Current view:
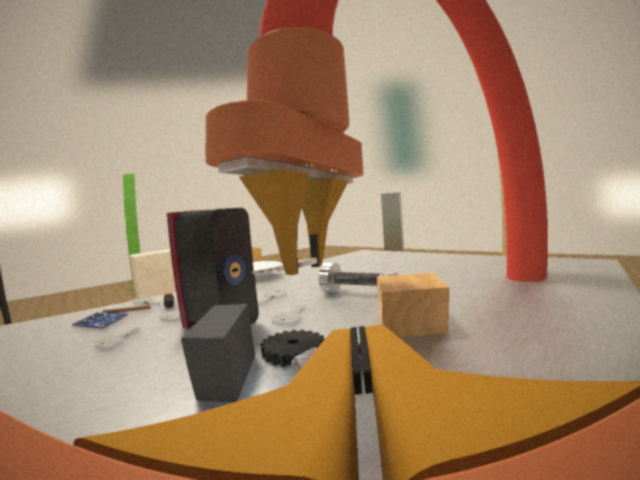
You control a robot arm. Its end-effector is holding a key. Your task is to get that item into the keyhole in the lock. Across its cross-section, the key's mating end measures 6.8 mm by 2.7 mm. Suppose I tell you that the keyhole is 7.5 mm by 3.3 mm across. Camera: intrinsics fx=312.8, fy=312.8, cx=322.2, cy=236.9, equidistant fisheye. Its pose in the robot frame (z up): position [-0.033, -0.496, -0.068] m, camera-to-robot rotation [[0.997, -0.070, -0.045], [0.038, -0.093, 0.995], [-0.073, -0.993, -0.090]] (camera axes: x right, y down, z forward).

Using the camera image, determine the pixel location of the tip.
(253, 272)
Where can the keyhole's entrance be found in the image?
(235, 270)
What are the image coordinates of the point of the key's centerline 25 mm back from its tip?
(277, 267)
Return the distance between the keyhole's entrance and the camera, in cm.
26.9 cm
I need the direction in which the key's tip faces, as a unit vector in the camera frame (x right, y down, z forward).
[-0.87, 0.20, 0.44]
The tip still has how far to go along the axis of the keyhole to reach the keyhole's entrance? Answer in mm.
21.3 mm
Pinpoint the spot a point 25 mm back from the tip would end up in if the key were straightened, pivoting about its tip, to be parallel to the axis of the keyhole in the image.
(277, 274)
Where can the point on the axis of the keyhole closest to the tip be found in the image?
(253, 271)
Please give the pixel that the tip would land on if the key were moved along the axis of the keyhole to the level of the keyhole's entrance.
(234, 271)
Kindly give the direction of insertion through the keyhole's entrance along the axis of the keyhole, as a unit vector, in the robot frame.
[-0.89, 0.46, 0.00]
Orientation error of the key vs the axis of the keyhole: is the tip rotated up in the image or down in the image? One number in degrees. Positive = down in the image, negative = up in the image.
11
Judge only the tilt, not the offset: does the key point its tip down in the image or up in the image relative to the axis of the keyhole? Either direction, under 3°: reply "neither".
Down
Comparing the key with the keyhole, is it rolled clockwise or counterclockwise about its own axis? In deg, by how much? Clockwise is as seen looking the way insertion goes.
Hard to tell from this view: probably between 10° clockwise and 31° counterclockwise. I'd look again from closer, or from another side.
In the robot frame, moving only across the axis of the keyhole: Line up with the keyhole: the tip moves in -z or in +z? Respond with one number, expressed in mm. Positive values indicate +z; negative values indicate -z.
0.8
